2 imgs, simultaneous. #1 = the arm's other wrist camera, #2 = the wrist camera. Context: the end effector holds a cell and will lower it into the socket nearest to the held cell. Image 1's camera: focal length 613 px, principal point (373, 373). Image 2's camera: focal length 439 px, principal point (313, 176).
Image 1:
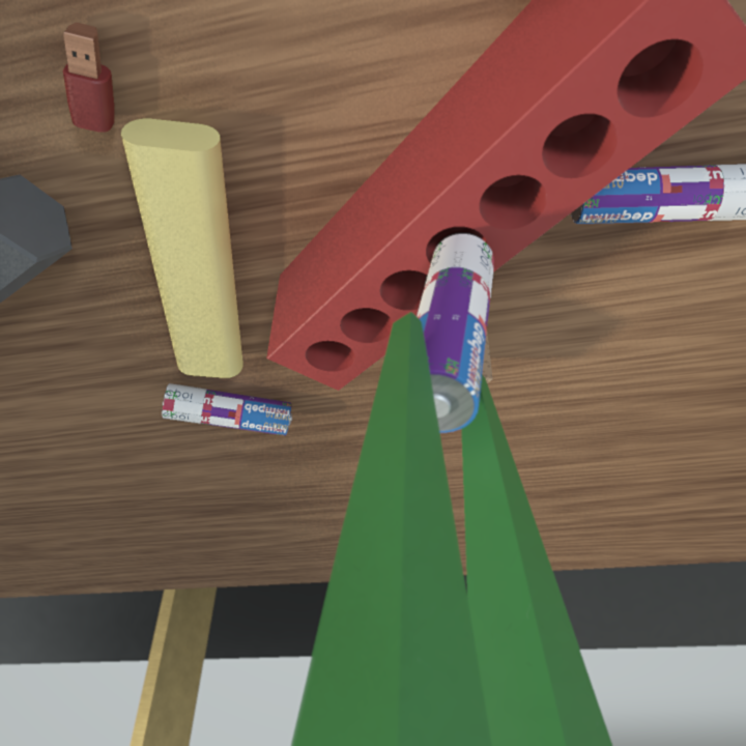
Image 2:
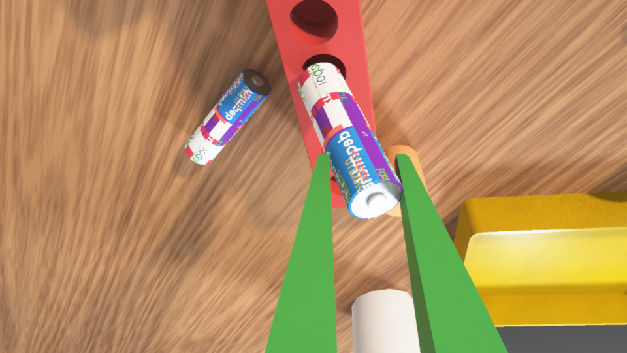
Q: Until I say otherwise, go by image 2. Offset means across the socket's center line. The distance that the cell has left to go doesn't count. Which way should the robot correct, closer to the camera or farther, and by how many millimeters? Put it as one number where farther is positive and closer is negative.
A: -1.1 mm

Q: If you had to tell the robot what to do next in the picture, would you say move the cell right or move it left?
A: I'd say move it right.

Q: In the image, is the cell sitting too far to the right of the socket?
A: No

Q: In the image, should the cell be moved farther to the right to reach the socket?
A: Yes

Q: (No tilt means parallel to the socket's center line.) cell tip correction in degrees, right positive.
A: 17

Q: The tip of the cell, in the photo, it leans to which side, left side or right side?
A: left
